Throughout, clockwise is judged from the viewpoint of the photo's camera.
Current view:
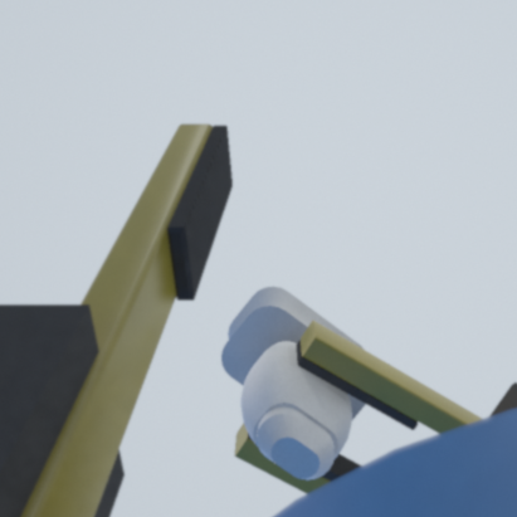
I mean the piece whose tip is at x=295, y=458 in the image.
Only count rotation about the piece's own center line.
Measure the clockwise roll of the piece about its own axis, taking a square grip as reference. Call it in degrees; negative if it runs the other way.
5
